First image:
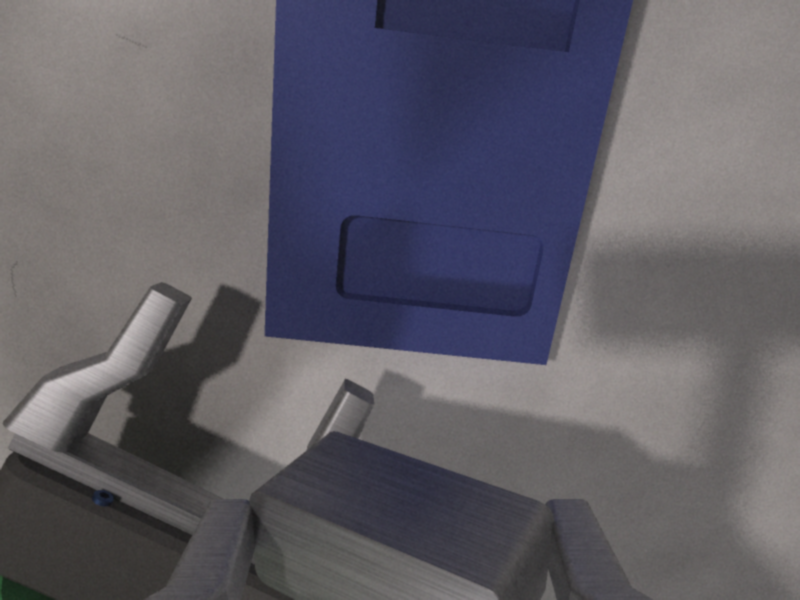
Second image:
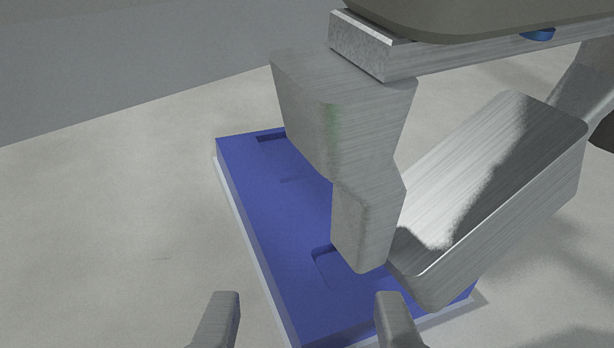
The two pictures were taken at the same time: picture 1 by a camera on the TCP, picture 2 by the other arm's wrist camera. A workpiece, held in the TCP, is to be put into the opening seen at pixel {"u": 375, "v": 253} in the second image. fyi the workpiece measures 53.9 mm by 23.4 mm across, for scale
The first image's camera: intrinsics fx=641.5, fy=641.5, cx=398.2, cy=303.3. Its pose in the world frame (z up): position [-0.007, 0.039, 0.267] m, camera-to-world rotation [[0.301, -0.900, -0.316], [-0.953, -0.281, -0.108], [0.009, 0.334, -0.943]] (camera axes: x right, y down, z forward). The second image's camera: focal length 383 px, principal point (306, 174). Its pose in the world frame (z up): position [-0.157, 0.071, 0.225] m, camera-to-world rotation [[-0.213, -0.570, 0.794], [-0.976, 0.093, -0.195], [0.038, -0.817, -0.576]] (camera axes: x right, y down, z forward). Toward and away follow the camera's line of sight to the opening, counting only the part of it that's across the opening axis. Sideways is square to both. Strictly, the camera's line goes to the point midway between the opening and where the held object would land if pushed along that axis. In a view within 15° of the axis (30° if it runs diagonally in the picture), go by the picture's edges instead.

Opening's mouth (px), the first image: (438, 267)
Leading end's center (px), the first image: (428, 508)
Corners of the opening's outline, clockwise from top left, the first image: (341, 213), (546, 236), (528, 318), (334, 297)
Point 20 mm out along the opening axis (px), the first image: (443, 296)
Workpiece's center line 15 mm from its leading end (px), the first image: (393, 551)
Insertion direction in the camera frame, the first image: [0.00, -0.40, 0.91]
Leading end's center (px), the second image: (473, 225)
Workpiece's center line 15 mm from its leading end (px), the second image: (468, 197)
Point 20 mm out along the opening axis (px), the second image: (384, 222)
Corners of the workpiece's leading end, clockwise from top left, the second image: (376, 257), (509, 146), (583, 188), (430, 319)
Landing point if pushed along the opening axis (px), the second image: (424, 324)
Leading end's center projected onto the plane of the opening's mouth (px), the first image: (420, 380)
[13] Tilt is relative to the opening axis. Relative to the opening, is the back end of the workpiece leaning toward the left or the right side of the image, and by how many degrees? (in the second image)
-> Toward the left side, 19 degrees
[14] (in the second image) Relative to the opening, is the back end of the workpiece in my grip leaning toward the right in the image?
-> No
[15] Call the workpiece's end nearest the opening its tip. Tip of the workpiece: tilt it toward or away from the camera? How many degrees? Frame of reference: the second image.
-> Toward, 24°
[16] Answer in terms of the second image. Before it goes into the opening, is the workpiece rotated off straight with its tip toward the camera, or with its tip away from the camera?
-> It's rotated with its tip away from the camera.
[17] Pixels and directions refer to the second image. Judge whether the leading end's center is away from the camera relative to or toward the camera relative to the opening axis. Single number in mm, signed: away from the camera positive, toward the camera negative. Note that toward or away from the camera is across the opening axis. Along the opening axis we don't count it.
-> -23
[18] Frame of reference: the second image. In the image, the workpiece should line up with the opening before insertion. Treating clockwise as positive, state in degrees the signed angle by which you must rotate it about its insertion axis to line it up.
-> +7°
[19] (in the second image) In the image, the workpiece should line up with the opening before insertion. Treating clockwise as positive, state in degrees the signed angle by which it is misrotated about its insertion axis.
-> -7°
